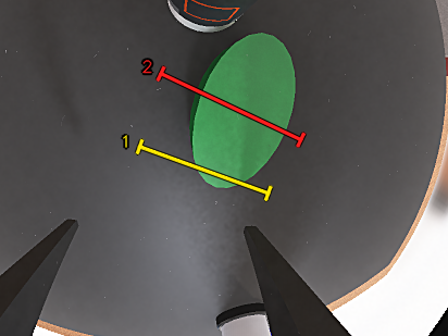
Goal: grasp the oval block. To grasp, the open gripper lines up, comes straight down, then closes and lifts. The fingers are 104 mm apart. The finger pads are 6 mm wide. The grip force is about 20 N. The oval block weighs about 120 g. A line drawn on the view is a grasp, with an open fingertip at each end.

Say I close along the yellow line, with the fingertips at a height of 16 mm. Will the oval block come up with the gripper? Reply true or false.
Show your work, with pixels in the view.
Open fingertips: (139, 146) and (268, 193)
Way in: clear.
The fingers overlap it by 14 mm from their tips.
They only catch its edge, so the first finger pushes it aside.
Answer: false
